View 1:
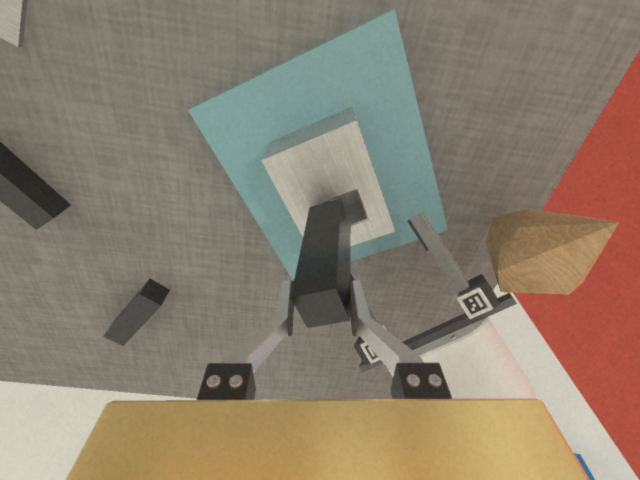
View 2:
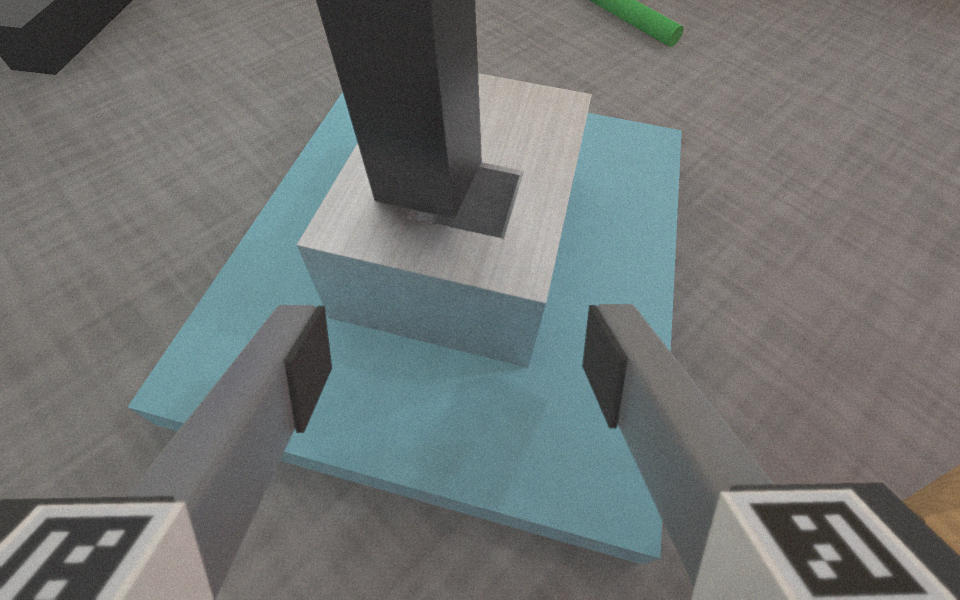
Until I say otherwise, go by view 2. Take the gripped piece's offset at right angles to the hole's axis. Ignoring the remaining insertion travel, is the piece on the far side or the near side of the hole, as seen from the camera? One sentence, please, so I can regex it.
It is on the far side.
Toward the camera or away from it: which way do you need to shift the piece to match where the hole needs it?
Toward
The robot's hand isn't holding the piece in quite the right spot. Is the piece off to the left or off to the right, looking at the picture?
It's off to the left.
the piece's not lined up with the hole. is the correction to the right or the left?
to the right
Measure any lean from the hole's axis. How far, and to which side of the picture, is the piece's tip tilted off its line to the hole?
4° to the right
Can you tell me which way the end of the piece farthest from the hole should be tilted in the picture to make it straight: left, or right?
Right
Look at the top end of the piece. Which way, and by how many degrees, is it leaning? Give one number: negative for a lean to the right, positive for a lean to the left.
+4°
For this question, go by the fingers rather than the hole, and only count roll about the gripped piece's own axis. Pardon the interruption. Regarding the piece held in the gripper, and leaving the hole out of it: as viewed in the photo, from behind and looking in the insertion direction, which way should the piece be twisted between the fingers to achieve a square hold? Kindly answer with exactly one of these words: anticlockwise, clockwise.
clockwise
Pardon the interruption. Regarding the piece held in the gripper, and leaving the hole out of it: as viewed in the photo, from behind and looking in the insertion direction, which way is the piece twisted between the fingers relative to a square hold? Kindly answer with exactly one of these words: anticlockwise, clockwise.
anticlockwise
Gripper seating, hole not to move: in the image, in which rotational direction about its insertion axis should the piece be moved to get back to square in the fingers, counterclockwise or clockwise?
Clockwise
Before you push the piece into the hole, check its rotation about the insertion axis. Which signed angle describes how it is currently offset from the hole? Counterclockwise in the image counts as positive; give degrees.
-4°
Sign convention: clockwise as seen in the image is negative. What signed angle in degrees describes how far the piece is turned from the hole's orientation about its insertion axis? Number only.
-4
